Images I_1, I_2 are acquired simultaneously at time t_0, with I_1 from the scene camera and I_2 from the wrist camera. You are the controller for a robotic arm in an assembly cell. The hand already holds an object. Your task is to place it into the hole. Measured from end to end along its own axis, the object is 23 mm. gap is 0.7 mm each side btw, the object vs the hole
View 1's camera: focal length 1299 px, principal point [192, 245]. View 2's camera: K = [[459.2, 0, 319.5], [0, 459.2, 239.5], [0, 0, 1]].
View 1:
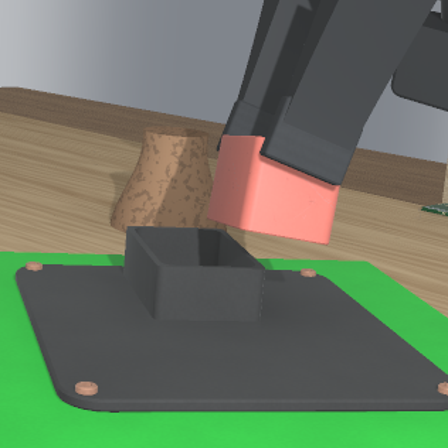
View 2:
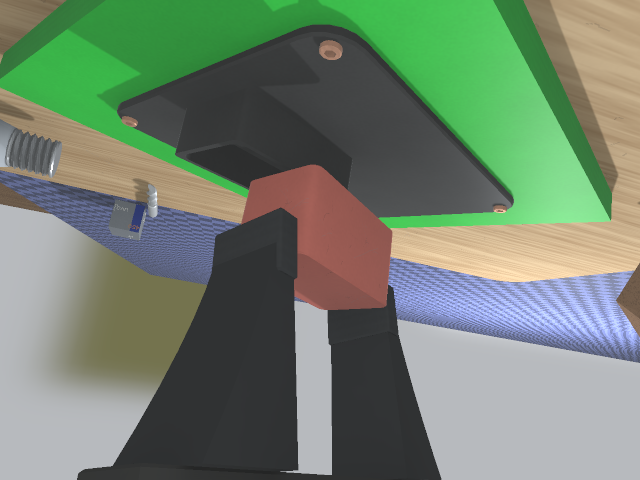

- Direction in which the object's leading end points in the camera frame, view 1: [-0.18, 0.98, 0.05]

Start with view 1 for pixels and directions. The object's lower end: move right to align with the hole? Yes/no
No

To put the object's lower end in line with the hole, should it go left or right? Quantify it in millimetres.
Left, 19 mm
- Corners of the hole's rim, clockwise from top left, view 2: [180, 155], [238, 142], [341, 200], [284, 204]

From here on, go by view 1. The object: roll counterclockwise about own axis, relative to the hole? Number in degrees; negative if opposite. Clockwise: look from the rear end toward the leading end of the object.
-2.3
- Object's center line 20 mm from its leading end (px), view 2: [315, 275]

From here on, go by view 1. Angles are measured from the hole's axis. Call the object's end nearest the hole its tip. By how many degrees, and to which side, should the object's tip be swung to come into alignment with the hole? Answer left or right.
5.5 degrees, right
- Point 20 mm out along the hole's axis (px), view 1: [198, 172]
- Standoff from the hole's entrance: 7 mm
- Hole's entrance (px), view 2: [265, 179]
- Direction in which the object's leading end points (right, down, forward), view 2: [0.14, -0.91, 0.40]
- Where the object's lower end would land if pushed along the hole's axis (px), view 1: [262, 256]
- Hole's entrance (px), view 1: [192, 246]
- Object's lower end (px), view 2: [325, 208]
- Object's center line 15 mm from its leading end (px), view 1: [275, 174]
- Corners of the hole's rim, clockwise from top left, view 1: [132, 227], [218, 229], [259, 267], [163, 265]

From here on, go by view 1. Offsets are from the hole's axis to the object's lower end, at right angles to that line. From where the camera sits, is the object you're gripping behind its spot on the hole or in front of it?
In front

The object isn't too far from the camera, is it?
No, it isn't.

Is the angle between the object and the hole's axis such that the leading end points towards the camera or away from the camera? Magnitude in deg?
Towards, 10.0°

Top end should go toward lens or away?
toward
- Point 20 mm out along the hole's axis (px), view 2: [252, 245]
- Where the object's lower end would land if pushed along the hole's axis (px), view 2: [329, 186]
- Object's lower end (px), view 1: [264, 231]

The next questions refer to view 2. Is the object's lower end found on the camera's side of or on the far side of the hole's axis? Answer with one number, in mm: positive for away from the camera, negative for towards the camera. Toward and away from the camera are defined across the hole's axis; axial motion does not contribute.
-5

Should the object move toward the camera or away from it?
away
